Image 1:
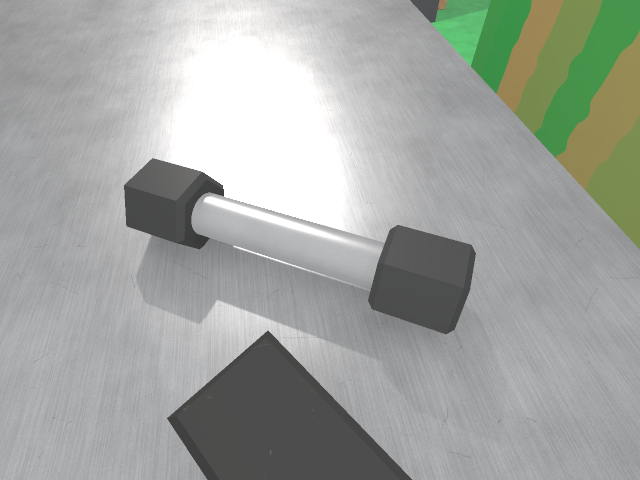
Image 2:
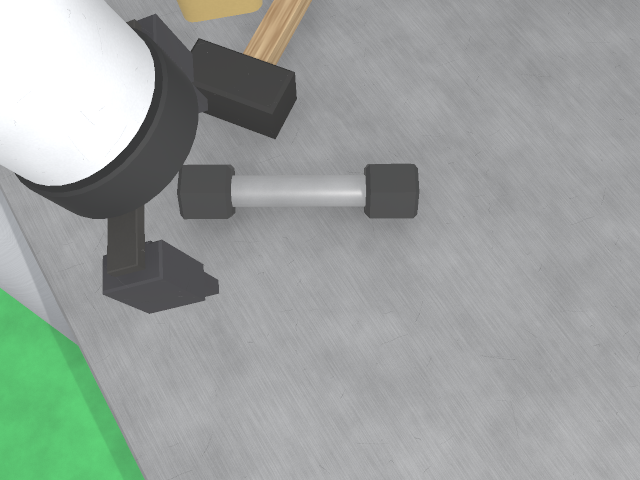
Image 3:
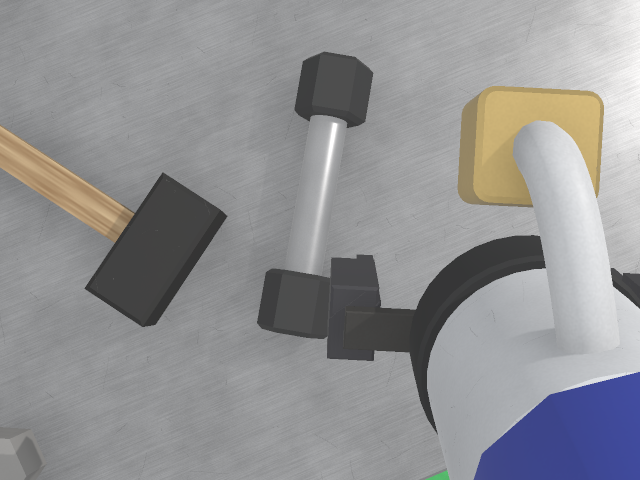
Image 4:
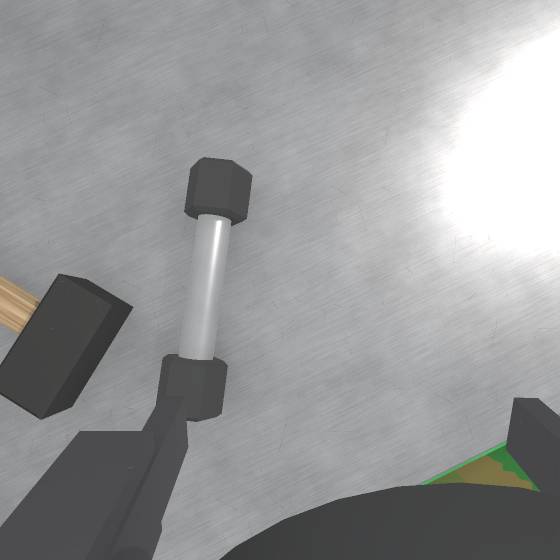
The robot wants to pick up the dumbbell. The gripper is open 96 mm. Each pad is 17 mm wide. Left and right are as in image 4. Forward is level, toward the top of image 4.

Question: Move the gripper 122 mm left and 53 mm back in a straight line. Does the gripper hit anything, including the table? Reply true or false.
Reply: false
